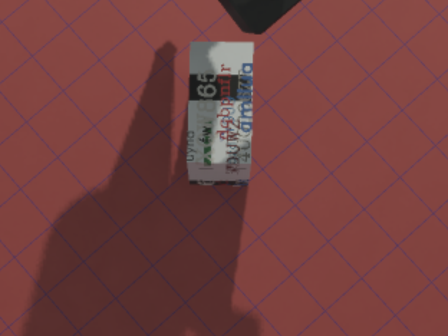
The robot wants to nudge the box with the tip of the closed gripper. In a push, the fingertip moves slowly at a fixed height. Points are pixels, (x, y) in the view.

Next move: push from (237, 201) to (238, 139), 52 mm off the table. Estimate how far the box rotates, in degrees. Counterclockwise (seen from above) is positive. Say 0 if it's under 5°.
18
